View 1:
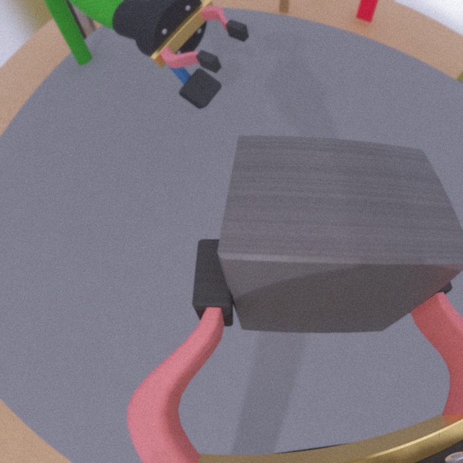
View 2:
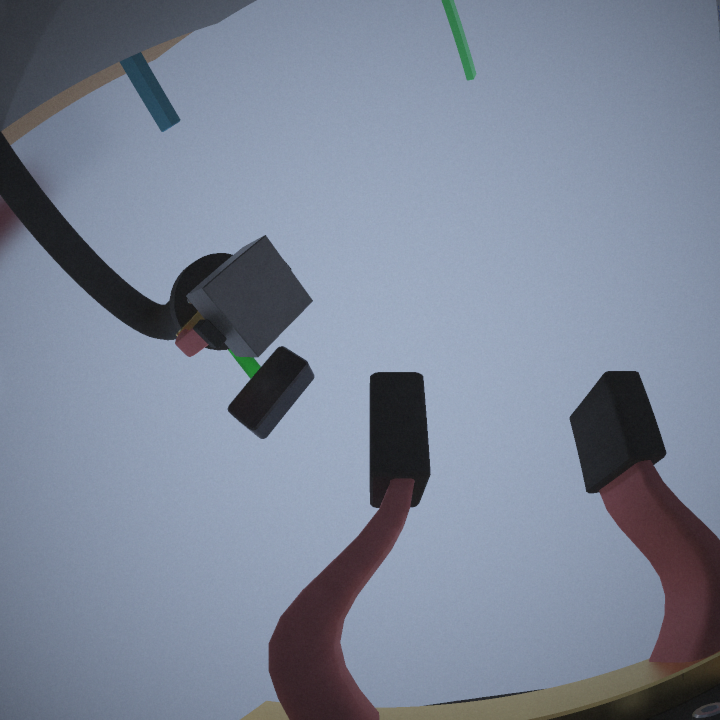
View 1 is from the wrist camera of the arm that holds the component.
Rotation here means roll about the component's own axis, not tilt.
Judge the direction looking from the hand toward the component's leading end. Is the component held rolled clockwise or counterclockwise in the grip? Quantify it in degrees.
Counterclockwise, 5 degrees

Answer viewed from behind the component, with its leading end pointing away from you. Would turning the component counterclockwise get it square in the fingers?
No

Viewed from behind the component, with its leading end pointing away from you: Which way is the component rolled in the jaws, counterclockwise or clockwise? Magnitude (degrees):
Counterclockwise, 5 degrees

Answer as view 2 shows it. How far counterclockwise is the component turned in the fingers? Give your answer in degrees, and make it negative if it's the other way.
-5
